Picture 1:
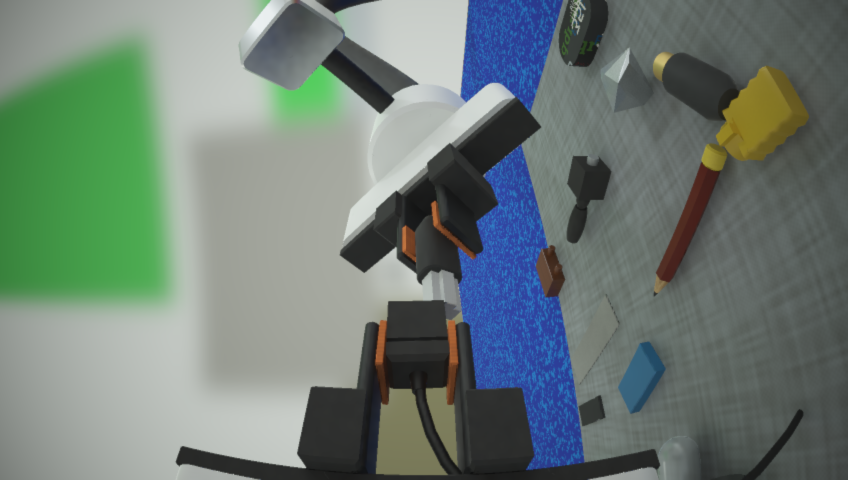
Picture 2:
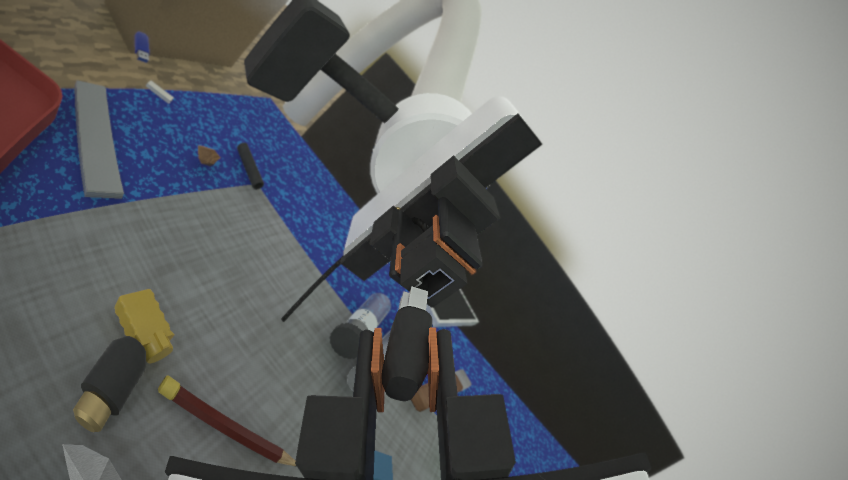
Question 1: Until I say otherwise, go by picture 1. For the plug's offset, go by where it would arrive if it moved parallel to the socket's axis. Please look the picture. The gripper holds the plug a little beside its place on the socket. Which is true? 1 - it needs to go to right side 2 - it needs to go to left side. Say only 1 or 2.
2
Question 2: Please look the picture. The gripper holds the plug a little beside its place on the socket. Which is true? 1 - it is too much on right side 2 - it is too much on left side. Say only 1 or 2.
1
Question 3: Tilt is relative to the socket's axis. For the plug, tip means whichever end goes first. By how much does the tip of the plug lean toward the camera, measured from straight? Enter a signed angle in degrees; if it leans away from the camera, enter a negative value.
-9°
